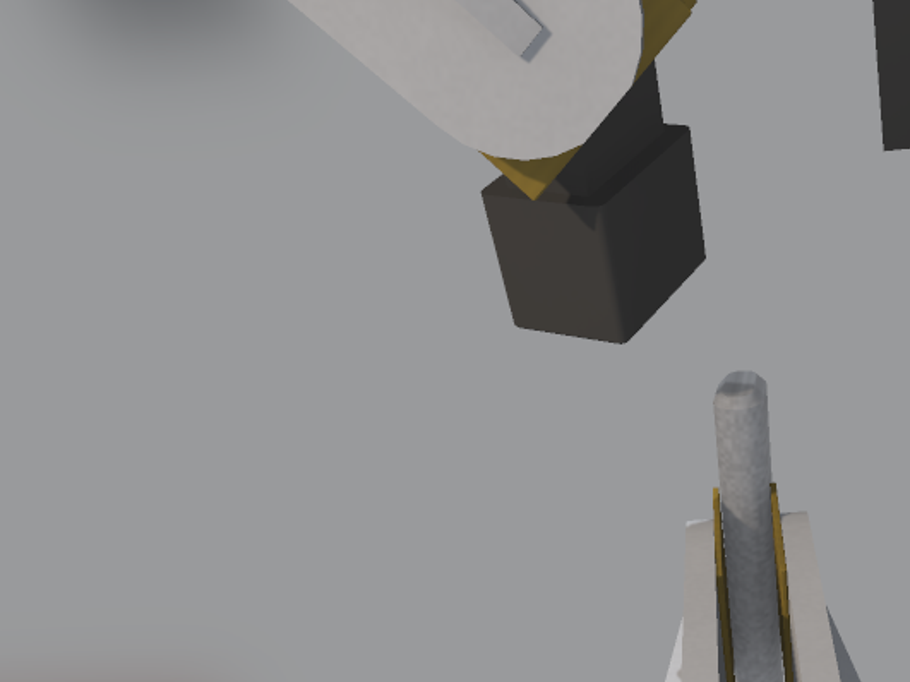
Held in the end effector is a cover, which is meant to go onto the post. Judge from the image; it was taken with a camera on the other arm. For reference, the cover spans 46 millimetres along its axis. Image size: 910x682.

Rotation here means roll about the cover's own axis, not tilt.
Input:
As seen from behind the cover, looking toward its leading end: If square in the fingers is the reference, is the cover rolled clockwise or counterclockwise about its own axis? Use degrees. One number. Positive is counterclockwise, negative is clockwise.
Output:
-27

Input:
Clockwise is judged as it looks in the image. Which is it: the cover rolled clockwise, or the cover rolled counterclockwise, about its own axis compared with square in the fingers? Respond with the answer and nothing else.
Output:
clockwise

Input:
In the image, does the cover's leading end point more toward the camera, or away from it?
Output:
away
